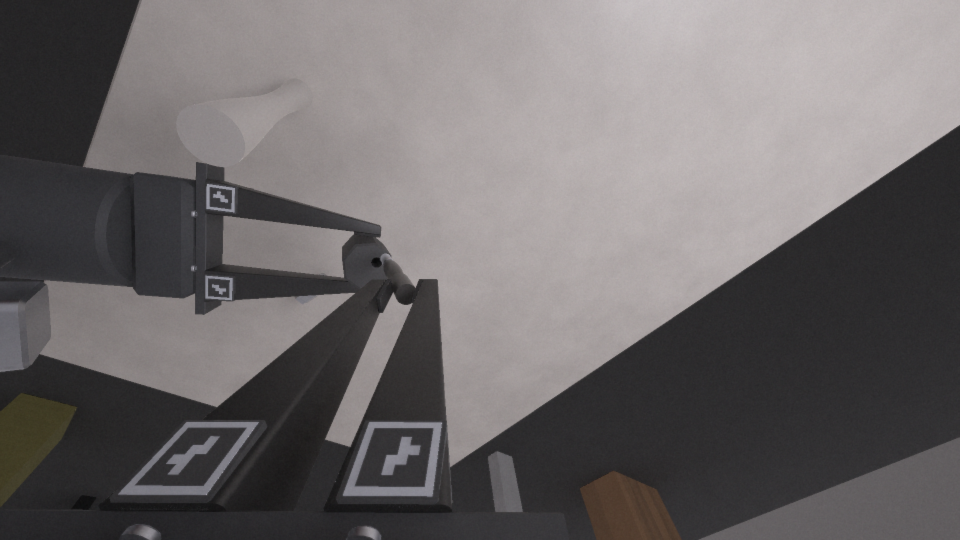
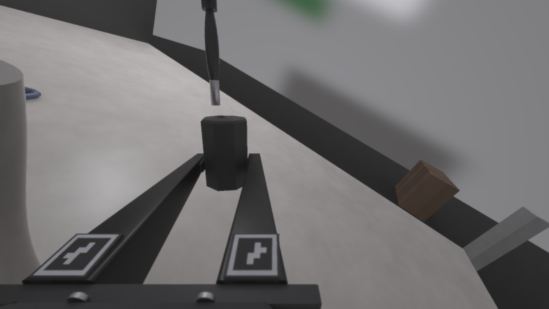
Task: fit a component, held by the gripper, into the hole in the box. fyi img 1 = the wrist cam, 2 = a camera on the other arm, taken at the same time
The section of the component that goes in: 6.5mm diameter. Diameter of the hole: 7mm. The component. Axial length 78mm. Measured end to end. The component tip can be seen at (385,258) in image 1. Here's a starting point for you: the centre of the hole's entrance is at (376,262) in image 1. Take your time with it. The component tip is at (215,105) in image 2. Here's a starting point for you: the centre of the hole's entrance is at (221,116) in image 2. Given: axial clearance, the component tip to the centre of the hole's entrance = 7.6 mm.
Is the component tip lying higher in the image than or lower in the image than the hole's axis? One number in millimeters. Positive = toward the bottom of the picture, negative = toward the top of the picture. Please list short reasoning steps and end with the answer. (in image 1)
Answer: Leading end at (385,258), hole at (376,262)
Gap along the axis ≈ 7.6 mm
Pushed straight in, it lands at (384,256)
Its miss has a component of 5.7 px toward the top of the picture
Scale that way ≈ 1.5 px/mm
Offset = 5.7 / 1.5 = 3.8 mm
Final answer: -3.8
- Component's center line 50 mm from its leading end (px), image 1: (397,278)
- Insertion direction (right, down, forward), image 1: [-0.36, -0.25, 0.90]
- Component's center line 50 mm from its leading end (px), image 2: (210,25)
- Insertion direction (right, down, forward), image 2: [-0.03, 0.94, 0.33]
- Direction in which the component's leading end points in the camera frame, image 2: [-0.03, 0.94, 0.33]
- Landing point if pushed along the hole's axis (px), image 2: (216,115)

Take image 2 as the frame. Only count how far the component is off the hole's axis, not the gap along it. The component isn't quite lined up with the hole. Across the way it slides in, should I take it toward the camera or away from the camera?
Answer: toward

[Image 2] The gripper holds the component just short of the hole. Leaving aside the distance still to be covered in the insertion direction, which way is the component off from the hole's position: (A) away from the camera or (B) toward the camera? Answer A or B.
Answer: A

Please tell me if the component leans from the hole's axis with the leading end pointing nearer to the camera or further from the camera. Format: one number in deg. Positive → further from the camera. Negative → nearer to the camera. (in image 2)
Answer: 0

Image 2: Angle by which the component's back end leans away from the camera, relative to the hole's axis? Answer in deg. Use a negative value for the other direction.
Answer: 0
